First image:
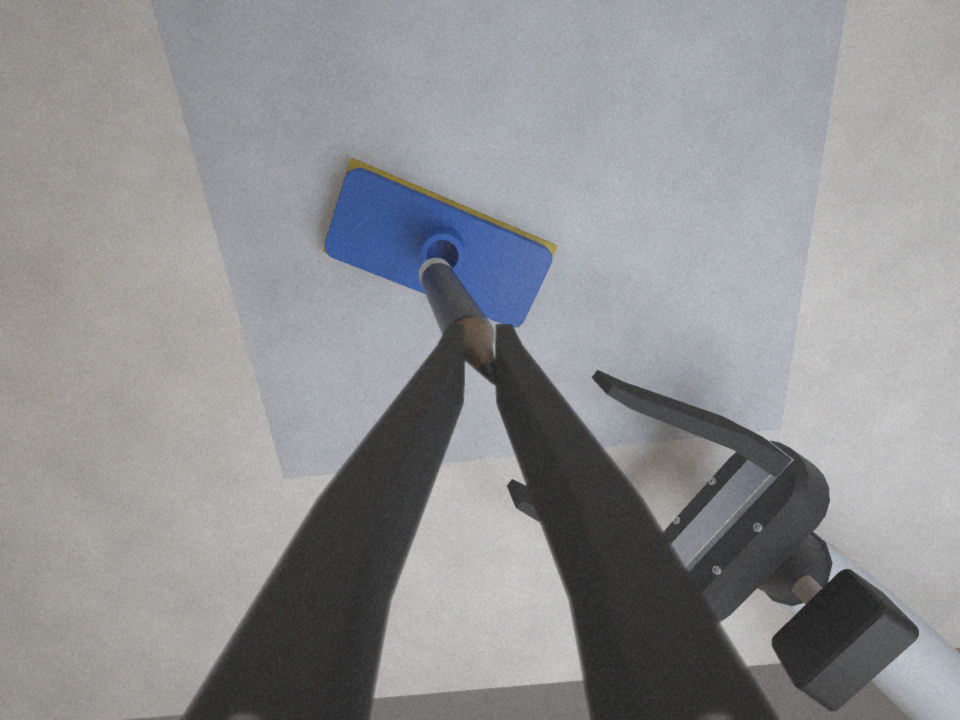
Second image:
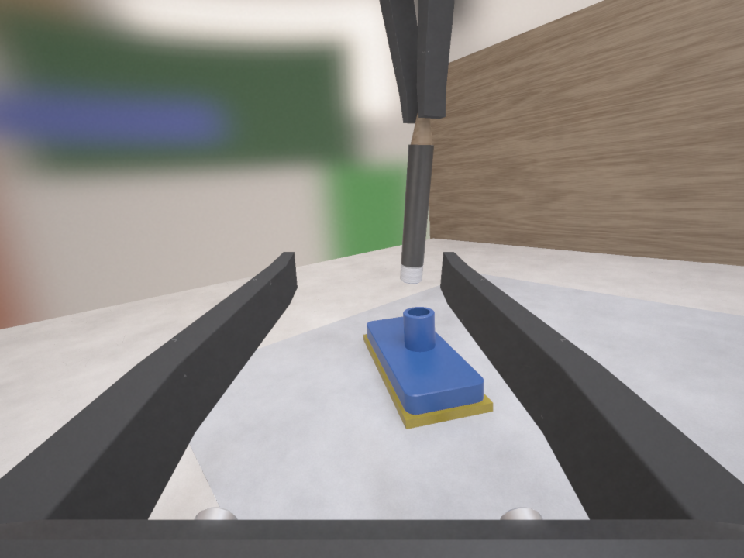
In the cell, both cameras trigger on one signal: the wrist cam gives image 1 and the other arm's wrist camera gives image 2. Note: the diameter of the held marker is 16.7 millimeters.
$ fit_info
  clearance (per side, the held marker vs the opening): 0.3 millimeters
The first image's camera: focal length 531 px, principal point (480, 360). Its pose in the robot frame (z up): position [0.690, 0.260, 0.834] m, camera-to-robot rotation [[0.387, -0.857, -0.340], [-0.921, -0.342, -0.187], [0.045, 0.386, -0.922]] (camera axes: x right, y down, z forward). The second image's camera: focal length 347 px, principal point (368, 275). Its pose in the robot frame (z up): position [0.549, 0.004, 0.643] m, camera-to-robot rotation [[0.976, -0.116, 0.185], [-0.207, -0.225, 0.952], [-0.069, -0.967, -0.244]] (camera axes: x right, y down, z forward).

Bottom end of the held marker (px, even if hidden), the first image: (435, 274)
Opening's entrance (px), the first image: (442, 256)
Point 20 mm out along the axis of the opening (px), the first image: (441, 264)
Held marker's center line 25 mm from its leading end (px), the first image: (442, 286)
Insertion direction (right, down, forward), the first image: [-0.04, -0.39, 0.92]
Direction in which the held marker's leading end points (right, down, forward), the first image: [-0.20, -0.37, 0.91]
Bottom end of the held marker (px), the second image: (410, 280)
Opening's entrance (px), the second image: (418, 311)
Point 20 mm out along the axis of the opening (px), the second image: (417, 287)
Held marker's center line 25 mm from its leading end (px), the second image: (413, 248)
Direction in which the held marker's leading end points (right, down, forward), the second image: [-0.03, 0.93, 0.36]
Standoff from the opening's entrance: 25.6 mm
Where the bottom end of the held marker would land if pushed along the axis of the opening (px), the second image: (412, 312)
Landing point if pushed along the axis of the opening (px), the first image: (436, 262)

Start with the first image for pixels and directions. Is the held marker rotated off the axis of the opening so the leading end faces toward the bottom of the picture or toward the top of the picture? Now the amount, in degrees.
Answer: 0.5 degrees down

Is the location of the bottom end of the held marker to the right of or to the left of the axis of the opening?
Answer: Left

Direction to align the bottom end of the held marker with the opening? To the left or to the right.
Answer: Right

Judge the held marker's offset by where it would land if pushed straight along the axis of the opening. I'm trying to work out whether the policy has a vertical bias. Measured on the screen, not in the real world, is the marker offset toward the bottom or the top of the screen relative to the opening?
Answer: Bottom

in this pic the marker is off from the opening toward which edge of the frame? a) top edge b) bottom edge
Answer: b

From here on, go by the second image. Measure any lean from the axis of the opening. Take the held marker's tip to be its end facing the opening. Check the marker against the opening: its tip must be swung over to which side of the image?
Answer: Right
